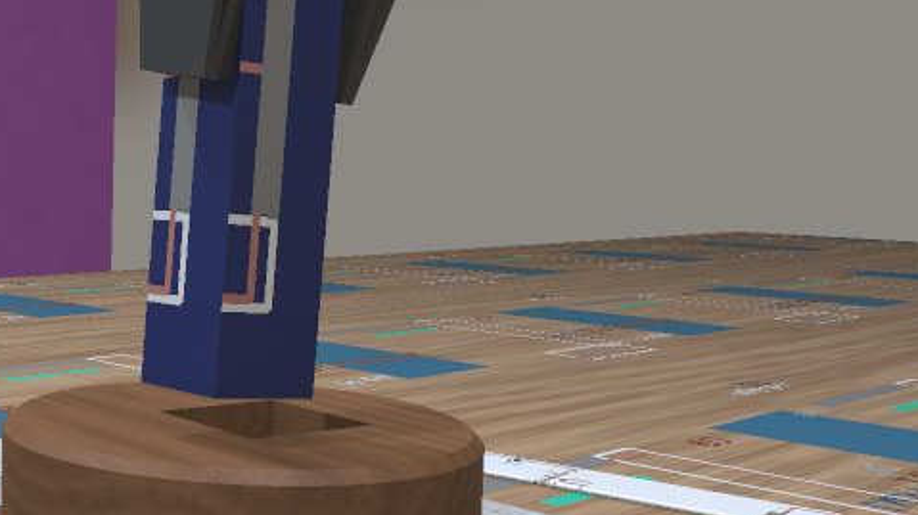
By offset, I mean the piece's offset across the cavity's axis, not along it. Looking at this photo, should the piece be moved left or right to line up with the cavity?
It should be moved right.
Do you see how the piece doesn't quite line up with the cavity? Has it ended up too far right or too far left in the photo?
It's ended up too far left.
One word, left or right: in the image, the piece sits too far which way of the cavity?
left
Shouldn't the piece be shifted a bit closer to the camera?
No
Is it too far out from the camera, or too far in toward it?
Too far in toward the camera, 18 mm.
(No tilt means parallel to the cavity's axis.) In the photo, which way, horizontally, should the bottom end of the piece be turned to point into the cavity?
Right
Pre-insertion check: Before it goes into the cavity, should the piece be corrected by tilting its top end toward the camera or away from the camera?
Its top end should be tilted 4° toward the camera.
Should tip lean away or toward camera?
away
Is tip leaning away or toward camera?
toward
